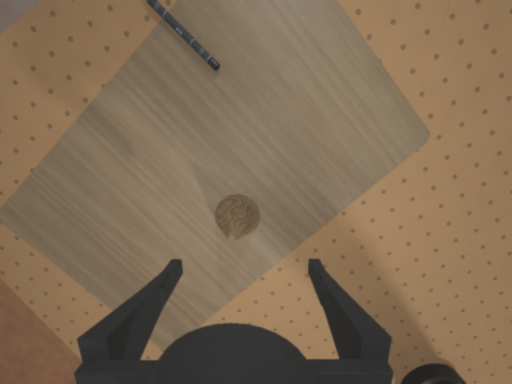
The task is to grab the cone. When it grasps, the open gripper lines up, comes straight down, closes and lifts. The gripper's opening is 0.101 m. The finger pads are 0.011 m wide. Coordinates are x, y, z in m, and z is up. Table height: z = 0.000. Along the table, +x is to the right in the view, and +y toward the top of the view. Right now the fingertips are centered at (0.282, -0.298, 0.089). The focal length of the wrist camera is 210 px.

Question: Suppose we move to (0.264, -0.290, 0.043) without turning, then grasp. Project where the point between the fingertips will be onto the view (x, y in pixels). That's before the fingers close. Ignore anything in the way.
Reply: (229, 233)

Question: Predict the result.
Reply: It's held firmly, and lifts cleanly.

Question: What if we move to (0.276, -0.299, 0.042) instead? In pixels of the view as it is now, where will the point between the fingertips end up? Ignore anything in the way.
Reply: (241, 240)

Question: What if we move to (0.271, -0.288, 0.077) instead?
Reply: (232, 248)

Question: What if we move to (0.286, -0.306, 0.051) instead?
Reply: (250, 252)

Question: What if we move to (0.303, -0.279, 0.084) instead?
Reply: (270, 242)

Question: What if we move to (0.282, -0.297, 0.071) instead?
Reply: (246, 254)

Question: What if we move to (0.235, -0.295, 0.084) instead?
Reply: (187, 259)

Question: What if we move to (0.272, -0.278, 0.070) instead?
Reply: (234, 233)

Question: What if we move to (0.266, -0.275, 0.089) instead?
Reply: (223, 240)
